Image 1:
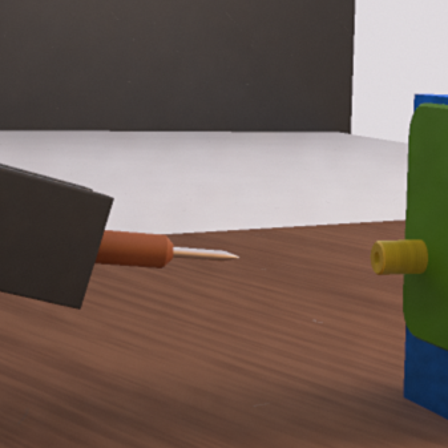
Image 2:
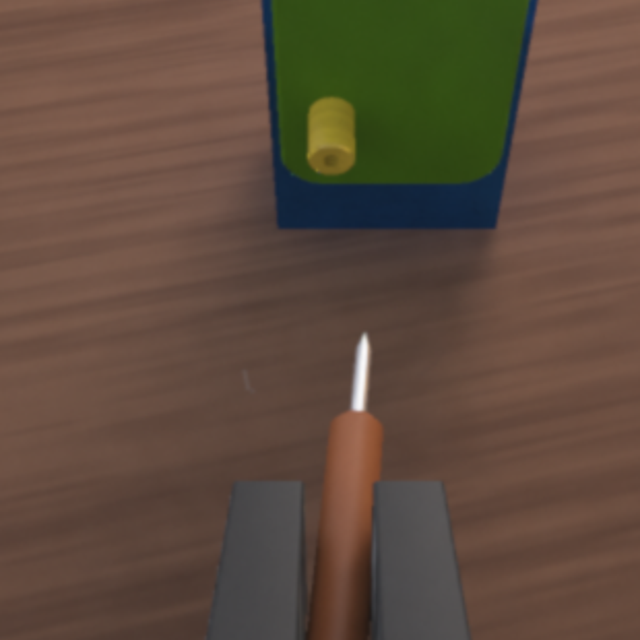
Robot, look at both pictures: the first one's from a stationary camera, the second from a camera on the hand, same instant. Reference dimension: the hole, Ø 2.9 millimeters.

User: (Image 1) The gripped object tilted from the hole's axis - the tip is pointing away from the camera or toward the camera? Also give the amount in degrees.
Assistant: toward, 4°

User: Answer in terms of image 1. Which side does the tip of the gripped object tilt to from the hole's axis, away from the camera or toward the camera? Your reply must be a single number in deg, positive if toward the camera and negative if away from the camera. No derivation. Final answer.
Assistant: +4

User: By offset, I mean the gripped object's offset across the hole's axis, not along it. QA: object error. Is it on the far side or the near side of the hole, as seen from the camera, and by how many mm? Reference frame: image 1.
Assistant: Near side, 4.9 mm

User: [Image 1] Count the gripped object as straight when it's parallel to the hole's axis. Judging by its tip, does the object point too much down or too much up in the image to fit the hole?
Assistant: down

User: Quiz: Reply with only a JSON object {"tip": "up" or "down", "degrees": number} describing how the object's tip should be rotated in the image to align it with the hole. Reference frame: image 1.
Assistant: {"tip": "up", "degrees": 6}
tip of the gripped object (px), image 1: (238, 257)
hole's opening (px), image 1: (376, 258)
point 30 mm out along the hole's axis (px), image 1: (242, 263)
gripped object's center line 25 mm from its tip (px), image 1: (112, 247)
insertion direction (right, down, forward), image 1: [0.87, 0.00, 0.49]
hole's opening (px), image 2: (331, 161)
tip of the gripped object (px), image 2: (365, 332)
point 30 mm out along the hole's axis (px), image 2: (330, 323)
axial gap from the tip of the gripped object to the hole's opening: 32.7 mm
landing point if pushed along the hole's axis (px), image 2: (361, 152)
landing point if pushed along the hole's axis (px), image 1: (386, 252)

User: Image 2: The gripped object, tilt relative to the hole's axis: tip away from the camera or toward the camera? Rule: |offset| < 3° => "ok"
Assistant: away
